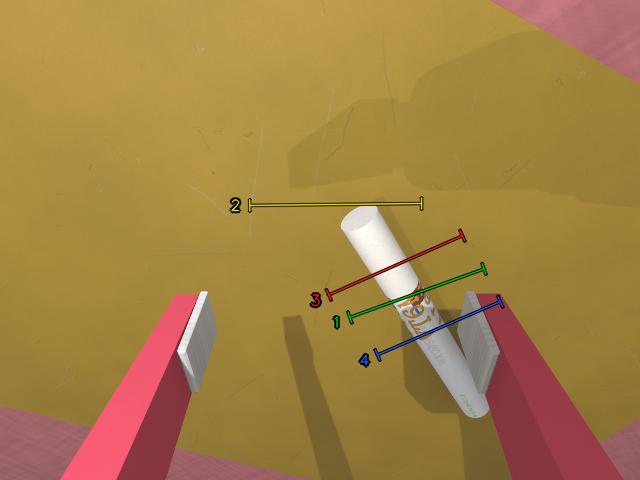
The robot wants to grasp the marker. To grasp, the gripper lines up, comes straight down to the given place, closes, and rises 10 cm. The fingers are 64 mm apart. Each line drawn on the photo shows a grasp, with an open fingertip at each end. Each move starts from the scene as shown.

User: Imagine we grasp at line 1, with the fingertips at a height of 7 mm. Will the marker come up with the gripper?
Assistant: Yes

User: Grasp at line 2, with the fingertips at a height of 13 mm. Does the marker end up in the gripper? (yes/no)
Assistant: no
